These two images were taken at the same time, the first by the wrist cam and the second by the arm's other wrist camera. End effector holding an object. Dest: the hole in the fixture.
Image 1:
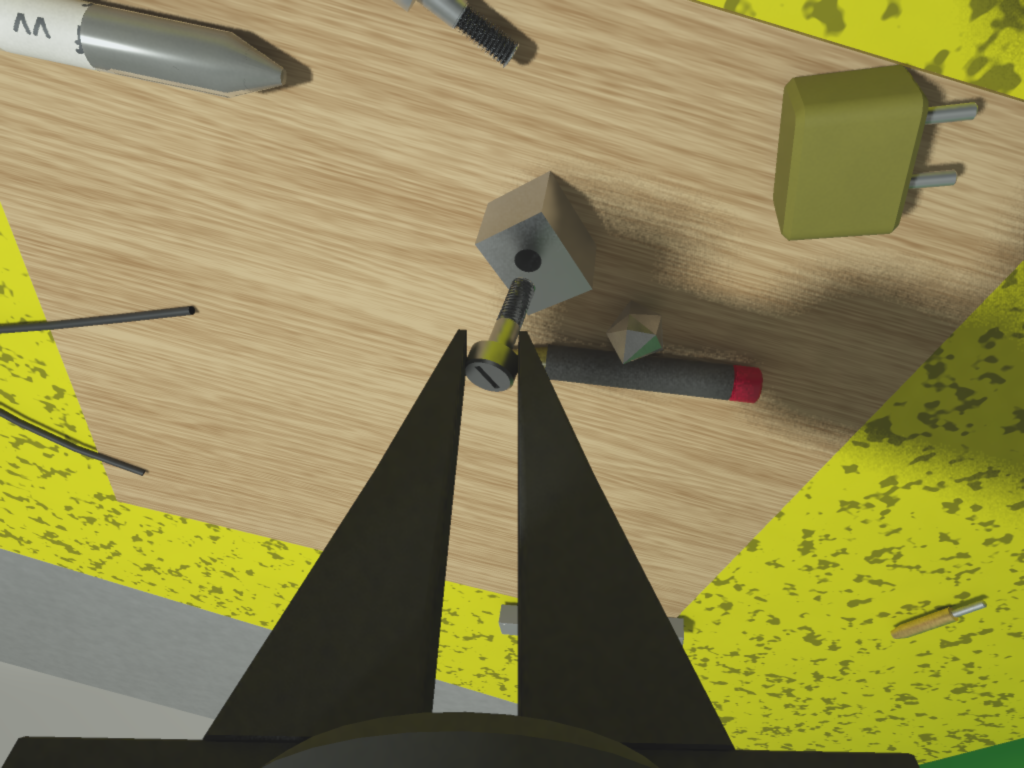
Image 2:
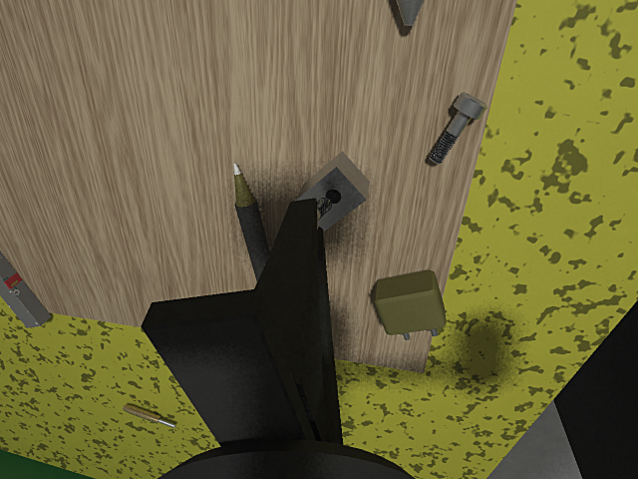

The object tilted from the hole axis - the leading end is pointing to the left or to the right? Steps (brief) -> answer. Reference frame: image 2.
Leading end at (325, 204)
10 mm back along its center line: (318, 209)
If it were straight, that would be at (322, 212)
The difference has a component of 4.3 px to the left
At about 1.93 px/mm, that's 4.3 / 1.93 = 2.2 mm
Its tail end leans asin(2.2 / 10) = 13° that way, so its leading end points to the right
Answer: right

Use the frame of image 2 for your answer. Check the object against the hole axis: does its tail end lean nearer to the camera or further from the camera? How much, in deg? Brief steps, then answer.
Leading end at (325, 204)
10 mm back along its center line: (318, 209)
If it were straight, that would be at (322, 212)
The difference has a component of 1.0 px nearer to the camera
At about 1.69 px/mm, that's 1.0 / 1.69 = 0.6 mm
Its tail end leans asin(0.6 / 10) = 3° that way, so its leading end points further from the camera
Answer: 3° nearer

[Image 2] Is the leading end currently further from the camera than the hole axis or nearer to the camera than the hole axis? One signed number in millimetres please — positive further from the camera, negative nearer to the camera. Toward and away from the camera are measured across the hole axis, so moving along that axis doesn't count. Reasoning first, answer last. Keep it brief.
Image 2: leading end at (325, 204), hole at (333, 196)
Image 1: leading end at (523, 285), hole at (527, 260)
Let g be the gap along the axis, d the offset away from image 2's camera, and s the offset to the right in image 2
s ≈ -2.8 mm
In image 2 it looks 5.2 mm out along the axis: 0.44 g + 0.9 d + 0.01 s = 5.2
In image 1 it looks 0.4 mm across the axis (right is positive): 0.95 d + 0.32 s = 0.4
Solving: g = 9.1 mm, d = 1.4 mm
Answer: 1.4
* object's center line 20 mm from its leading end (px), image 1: (504, 333)
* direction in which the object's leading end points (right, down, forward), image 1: [0.29, -0.79, 0.54]
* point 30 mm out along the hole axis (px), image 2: (324, 222)
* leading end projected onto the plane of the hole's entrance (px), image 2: (327, 197)
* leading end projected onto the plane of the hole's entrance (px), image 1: (527, 268)
